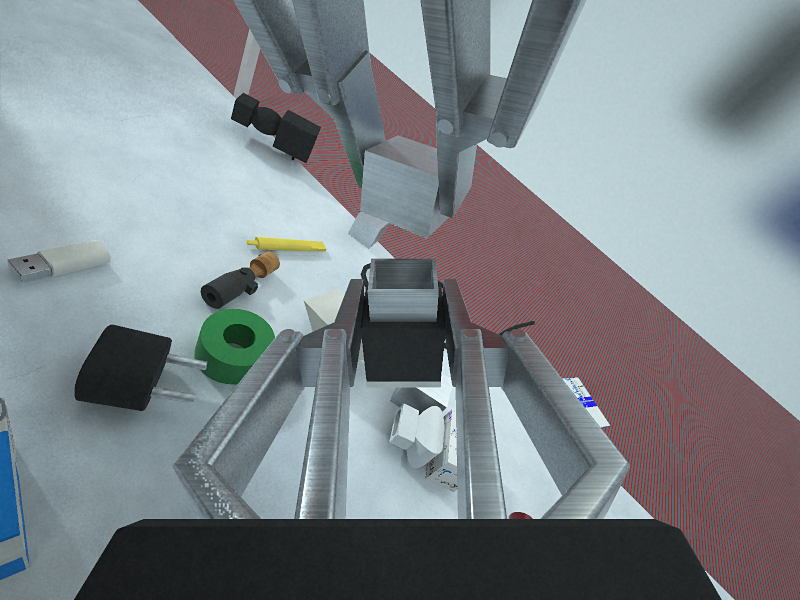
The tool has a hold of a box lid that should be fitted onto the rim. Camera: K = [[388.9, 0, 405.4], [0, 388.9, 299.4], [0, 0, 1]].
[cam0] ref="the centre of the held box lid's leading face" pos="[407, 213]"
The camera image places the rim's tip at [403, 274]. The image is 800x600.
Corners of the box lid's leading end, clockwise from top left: [360, 211], [390, 191], [451, 215], [427, 238]
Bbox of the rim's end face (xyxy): [367, 258, 438, 291]
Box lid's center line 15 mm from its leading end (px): [413, 178]
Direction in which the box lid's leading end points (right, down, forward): [-0.15, 0.75, 0.64]
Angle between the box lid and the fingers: 26°
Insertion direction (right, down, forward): [0.00, 0.75, 0.66]
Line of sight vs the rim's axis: 52°
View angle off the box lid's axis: 62°
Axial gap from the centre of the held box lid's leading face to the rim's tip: 13 mm
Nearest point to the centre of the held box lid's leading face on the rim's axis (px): [403, 246]
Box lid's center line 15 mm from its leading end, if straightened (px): [407, 178]
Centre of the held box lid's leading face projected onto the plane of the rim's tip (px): [407, 239]

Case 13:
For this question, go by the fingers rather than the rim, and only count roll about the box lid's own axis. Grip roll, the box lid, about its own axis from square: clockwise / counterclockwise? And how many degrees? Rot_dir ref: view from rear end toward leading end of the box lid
0°

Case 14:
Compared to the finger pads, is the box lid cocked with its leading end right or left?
Left

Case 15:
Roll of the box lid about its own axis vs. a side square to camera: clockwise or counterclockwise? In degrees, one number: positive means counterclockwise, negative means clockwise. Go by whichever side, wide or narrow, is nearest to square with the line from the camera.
-23

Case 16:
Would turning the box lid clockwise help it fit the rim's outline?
No.

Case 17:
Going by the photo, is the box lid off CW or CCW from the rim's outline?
It's off 28° CW.

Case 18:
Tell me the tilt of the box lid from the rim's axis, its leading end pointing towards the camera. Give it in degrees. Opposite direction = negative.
1

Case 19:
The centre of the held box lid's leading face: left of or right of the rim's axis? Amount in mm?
2 mm right

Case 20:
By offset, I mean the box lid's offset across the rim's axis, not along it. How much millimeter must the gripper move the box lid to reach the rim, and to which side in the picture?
2 mm to the left

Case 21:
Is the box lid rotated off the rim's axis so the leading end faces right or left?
Left

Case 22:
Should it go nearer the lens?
Yes

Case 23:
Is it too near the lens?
No
